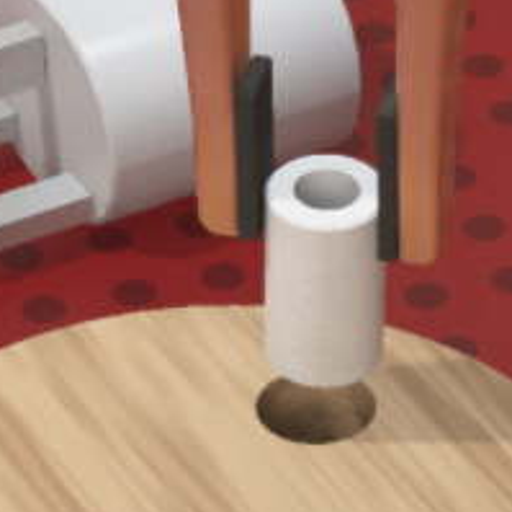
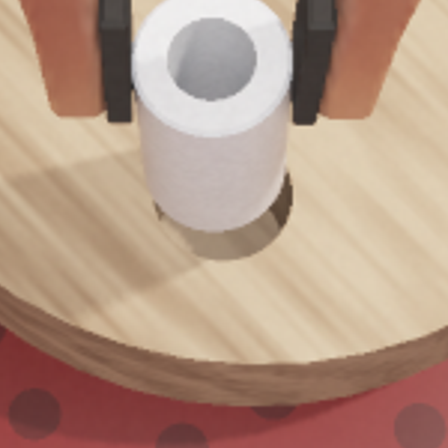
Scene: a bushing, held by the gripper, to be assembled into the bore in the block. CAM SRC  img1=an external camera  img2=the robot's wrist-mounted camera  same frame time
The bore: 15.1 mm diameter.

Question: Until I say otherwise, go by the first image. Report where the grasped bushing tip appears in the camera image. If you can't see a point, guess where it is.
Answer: (324, 348)
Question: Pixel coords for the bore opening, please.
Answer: (315, 406)
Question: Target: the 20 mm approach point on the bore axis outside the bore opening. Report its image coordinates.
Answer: (313, 278)
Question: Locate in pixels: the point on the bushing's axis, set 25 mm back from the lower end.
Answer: (326, 189)
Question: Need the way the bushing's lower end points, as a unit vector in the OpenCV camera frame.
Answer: [-0.10, 0.74, 0.66]
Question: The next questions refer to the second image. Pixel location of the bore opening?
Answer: (223, 194)
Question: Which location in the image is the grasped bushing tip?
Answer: (214, 163)
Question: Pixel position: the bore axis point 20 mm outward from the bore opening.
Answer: (229, 125)
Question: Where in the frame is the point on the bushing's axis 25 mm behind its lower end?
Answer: (211, 58)
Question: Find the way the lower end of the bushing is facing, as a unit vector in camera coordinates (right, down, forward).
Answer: [0.01, 0.23, 0.97]
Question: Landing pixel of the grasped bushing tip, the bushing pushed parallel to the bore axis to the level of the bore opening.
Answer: (212, 194)
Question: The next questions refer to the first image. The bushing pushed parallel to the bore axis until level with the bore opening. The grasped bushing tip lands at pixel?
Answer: (325, 407)
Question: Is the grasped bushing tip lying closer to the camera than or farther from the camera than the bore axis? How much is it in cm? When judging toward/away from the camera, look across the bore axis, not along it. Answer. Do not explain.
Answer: closer, 0.03 cm
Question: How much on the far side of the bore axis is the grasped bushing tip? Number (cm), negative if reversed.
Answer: -0.03
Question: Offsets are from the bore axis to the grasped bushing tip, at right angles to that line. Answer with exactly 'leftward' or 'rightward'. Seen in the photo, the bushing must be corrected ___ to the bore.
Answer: leftward
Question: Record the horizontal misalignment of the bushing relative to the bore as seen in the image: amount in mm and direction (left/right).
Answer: 1.1 mm right
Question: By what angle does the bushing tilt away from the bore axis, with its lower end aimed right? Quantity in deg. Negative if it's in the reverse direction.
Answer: -1.4
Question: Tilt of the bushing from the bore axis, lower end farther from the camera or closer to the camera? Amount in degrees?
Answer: farther, 2.3 degrees
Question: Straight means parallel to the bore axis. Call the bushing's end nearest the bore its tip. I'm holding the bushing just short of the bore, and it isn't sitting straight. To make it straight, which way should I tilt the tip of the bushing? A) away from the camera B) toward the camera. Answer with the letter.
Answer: B
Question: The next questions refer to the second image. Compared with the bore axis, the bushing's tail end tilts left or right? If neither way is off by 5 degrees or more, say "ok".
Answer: ok
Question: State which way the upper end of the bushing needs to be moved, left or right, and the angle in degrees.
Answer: Right, 2.1 degrees
